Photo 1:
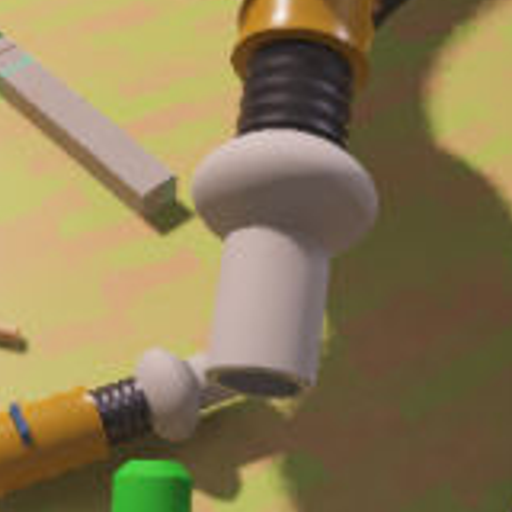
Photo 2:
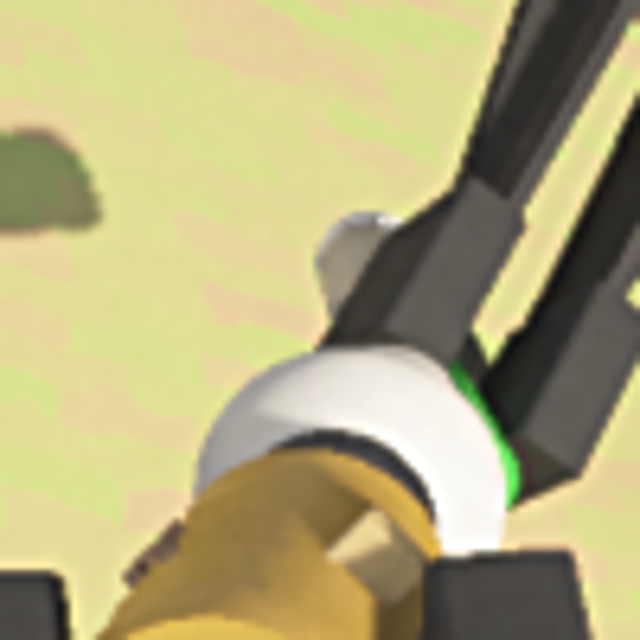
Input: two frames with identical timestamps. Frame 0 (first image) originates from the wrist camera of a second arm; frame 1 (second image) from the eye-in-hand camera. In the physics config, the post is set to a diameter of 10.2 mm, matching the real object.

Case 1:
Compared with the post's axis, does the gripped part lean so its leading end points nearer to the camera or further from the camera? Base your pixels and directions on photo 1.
nearer
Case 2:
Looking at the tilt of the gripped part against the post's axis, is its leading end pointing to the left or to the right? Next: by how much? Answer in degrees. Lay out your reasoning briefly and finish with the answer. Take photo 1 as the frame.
Leading end at (259, 384)
50 mm back along its center line: (301, 56)
If it were straight, that would be at (262, 27)
The difference has a component of 42.4 px to the right
At about 6.89 px/mm, that's 42.4 / 6.89 = 6.2 mm
Its rear end leans asin(6.2 / 50) = 7° that way, so its leading end points to the left
Answer: left, 7°
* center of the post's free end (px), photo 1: (154, 461)
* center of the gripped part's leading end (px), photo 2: (386, 418)
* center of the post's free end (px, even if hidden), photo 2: (469, 485)
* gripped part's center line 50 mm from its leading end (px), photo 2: (303, 593)
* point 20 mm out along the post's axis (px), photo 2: (494, 541)
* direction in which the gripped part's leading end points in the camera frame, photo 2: [0.17, 0.03, 0.99]
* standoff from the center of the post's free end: 10.2 mm
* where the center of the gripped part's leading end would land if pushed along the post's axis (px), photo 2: (378, 395)
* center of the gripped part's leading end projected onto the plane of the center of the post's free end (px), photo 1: (256, 464)
